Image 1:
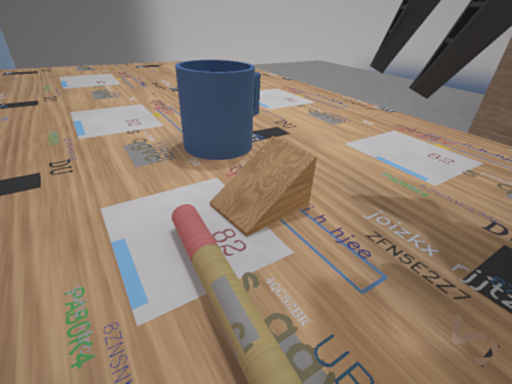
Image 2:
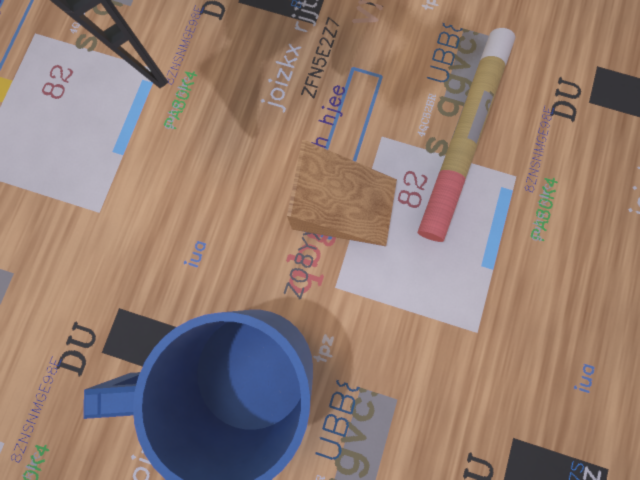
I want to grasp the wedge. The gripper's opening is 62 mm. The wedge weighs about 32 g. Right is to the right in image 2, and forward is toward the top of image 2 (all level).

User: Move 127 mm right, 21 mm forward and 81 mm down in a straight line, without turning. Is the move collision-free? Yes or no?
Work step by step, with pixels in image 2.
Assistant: Path of the gripper's tip: (226, 37) to (456, 91)
Height above the table: 87 mm to 6 mm
After 139 mm, a finger hits the marker at (490, 57).
Answer: No
